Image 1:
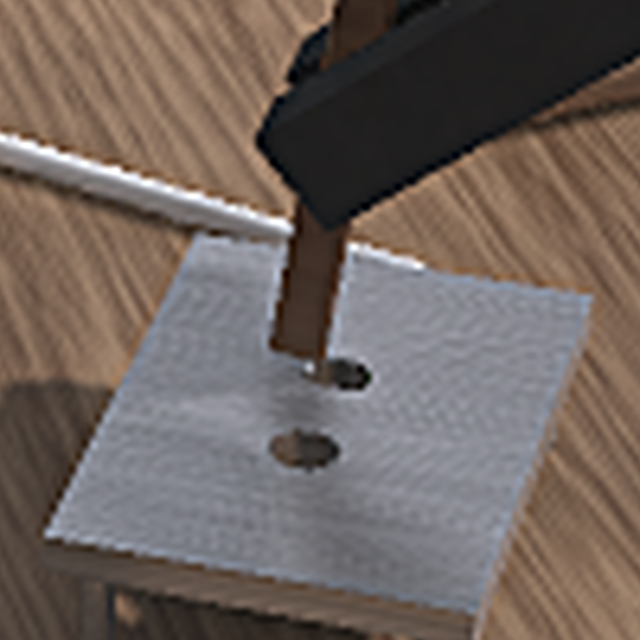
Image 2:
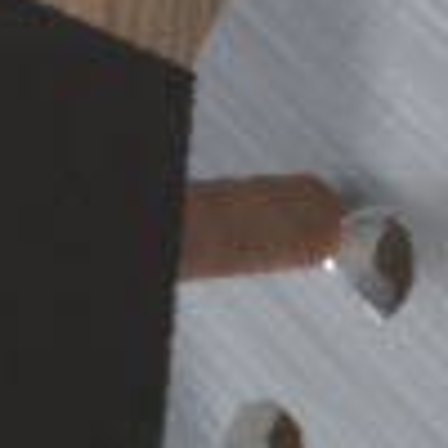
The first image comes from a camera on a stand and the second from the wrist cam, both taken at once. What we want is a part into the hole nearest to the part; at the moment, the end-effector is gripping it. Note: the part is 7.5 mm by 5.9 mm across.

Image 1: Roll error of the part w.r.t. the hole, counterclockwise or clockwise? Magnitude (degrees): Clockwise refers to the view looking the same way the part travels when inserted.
0 degrees
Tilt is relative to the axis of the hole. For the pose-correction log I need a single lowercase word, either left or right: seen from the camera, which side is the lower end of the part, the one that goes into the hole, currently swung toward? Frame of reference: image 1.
left
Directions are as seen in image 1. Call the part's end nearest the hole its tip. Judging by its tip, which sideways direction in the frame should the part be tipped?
Right
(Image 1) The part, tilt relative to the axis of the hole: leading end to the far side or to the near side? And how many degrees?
1 degree to the far side
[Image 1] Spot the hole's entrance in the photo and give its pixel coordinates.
(336, 376)
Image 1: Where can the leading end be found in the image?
(296, 351)
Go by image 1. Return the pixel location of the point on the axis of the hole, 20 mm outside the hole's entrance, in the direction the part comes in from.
(342, 244)
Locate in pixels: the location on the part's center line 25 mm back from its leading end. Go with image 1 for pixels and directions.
(328, 191)
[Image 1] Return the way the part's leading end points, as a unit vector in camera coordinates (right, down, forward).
[-0.07, 0.88, 0.47]
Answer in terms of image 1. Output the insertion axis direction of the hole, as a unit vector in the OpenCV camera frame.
[0.05, 0.90, 0.42]
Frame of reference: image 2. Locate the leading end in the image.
(308, 221)
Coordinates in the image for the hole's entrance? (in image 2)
(370, 264)
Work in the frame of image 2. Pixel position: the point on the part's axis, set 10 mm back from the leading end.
(229, 227)
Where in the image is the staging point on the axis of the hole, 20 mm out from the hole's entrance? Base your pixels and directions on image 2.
(187, 261)
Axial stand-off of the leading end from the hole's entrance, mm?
2.6 mm
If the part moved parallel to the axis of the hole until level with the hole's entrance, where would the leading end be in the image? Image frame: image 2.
(330, 221)
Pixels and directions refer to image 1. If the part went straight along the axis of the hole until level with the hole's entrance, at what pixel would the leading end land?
(296, 368)
